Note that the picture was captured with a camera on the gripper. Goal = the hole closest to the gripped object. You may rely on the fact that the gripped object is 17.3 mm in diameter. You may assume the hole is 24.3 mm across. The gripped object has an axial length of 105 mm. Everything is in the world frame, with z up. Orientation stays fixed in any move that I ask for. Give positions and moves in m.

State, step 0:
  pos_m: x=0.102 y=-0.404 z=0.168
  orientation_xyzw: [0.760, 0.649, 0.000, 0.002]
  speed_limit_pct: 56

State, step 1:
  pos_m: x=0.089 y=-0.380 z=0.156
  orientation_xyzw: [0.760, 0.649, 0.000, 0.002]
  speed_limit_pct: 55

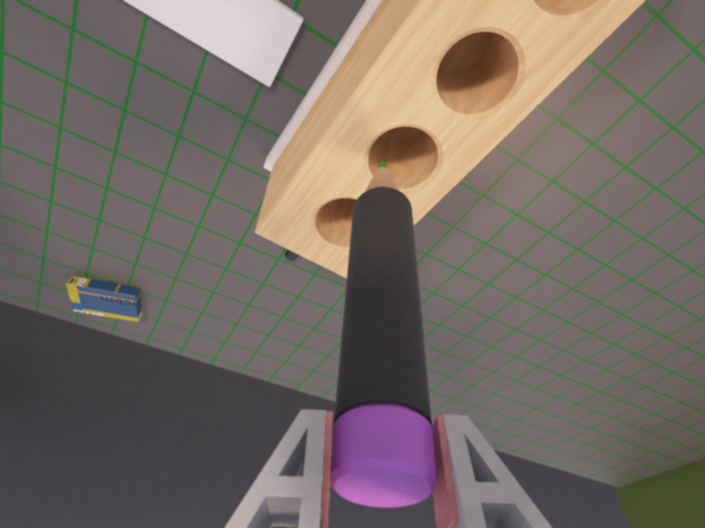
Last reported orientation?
[0.760, 0.649, 0.000, 0.002]
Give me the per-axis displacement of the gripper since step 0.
x=-0.013 y=0.024 z=-0.012
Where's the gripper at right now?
x=0.089 y=-0.380 z=0.156
